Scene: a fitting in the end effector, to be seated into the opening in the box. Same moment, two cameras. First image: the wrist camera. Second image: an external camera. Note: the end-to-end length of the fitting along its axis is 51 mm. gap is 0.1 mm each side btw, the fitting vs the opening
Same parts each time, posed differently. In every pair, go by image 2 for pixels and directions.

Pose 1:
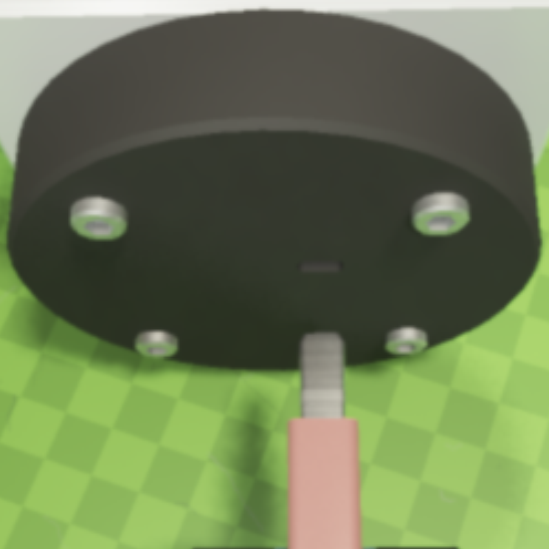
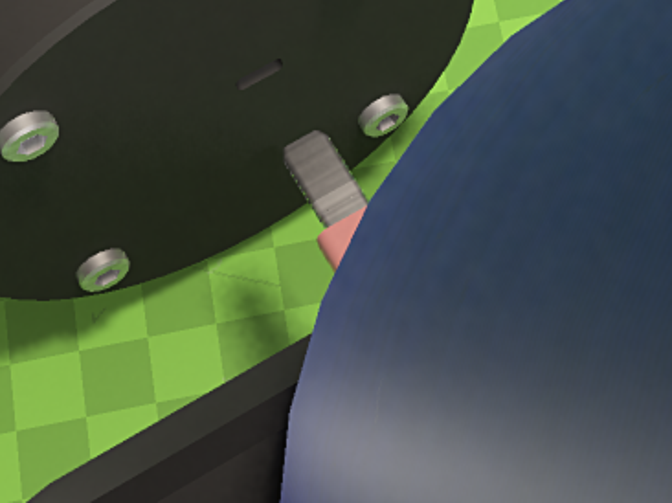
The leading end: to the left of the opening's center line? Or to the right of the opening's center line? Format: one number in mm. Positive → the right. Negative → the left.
0
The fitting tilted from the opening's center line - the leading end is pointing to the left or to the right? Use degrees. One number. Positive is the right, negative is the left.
0
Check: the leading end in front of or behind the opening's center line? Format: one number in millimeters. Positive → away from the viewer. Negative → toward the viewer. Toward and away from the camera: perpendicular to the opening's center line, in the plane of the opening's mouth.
0
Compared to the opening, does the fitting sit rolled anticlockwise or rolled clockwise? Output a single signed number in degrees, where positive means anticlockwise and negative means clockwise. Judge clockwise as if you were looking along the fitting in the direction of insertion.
0
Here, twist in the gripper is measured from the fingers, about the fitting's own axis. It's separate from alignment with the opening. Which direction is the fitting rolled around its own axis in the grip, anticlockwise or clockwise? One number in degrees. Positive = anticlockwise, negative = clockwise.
0
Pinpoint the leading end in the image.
(301, 141)
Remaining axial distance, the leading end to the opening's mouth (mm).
10 mm

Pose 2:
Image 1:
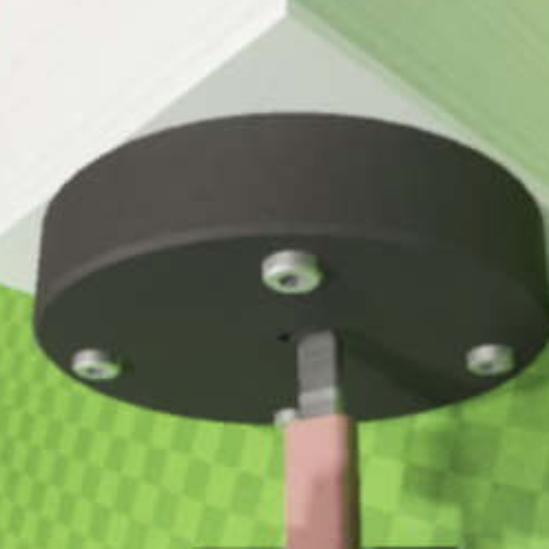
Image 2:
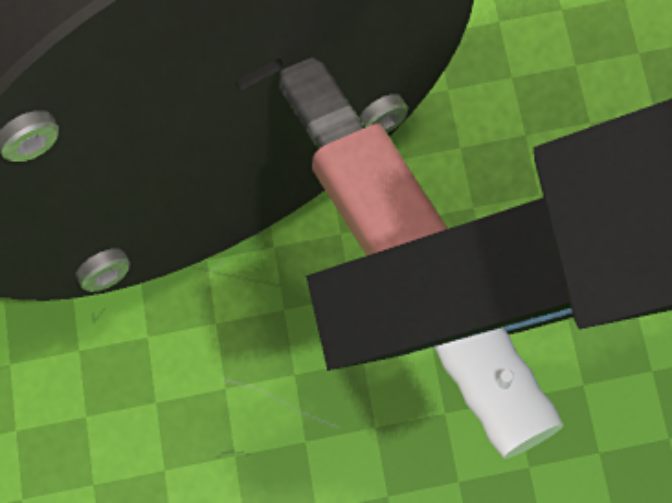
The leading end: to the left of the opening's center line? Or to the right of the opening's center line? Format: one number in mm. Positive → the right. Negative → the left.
4
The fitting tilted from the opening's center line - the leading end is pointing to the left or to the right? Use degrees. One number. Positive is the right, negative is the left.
0
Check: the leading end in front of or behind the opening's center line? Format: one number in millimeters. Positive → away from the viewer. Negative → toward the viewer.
1
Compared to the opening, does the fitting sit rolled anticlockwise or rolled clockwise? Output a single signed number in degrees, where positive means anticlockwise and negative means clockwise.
-13
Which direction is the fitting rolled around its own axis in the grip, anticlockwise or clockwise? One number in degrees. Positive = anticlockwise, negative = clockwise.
32
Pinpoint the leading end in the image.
(296, 68)
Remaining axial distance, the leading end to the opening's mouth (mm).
1 mm
